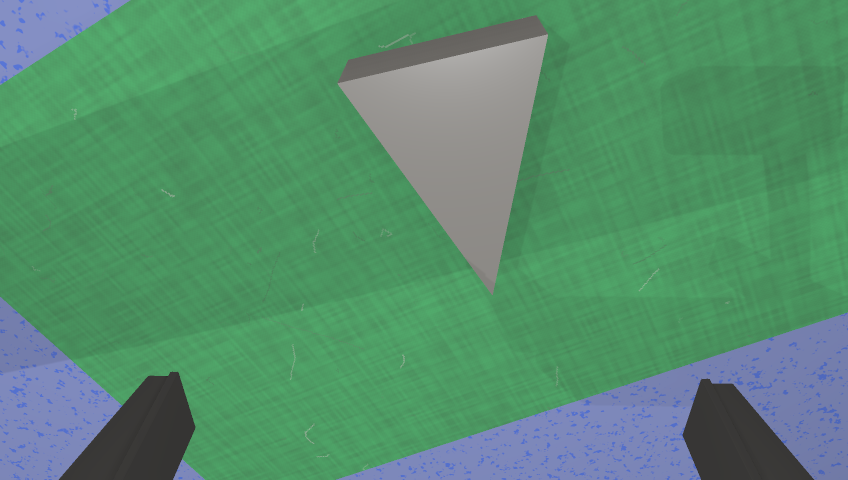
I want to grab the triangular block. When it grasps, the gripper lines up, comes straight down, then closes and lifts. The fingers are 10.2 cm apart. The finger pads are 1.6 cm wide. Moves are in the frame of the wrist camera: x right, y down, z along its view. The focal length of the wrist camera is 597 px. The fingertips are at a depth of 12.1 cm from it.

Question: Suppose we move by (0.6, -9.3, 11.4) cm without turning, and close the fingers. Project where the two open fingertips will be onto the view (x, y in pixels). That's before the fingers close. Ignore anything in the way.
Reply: (317, 87) and (576, 87)

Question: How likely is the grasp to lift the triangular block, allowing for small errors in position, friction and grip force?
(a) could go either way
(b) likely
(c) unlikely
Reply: b
